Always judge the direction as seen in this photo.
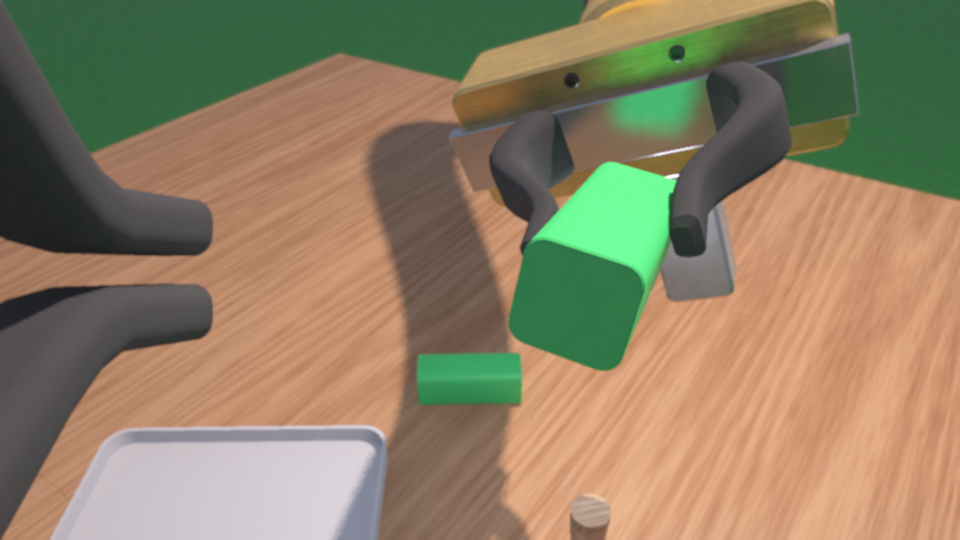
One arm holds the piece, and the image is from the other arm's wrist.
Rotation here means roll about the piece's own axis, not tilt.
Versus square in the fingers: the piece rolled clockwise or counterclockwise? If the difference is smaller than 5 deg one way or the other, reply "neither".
Clockwise
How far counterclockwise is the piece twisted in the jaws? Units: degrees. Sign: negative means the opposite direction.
-28
